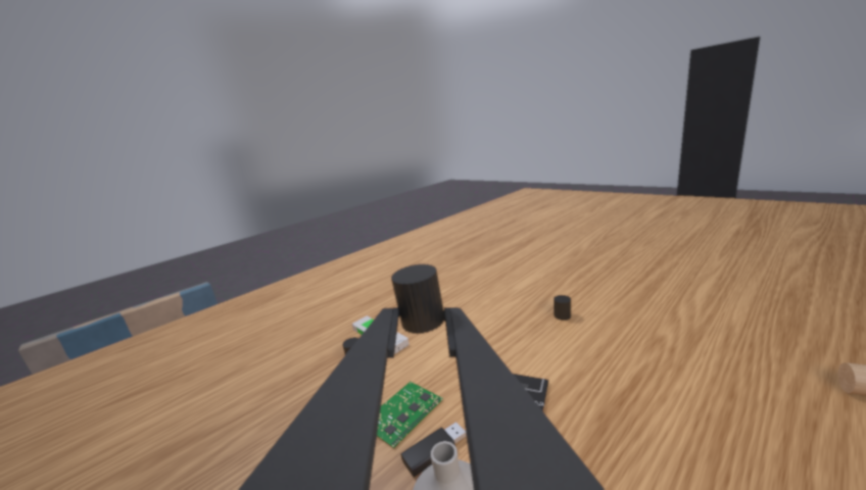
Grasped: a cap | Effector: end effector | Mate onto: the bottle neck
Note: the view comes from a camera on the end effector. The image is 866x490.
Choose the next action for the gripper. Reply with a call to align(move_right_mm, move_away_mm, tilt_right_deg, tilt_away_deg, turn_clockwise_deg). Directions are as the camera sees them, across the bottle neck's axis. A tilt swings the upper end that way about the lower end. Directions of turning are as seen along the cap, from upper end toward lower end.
align(0.0, -0.8, 2, 0, 0)
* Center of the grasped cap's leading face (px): (423, 321)
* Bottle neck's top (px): (443, 452)
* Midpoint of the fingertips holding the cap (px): (421, 311)
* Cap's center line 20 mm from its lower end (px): (415, 279)
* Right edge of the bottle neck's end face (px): (456, 450)
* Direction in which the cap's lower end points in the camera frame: [0.17, 0.93, 0.32]
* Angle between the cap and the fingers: 90.4°
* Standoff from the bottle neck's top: 75 mm
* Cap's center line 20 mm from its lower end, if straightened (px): (416, 279)
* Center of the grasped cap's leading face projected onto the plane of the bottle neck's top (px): (443, 451)
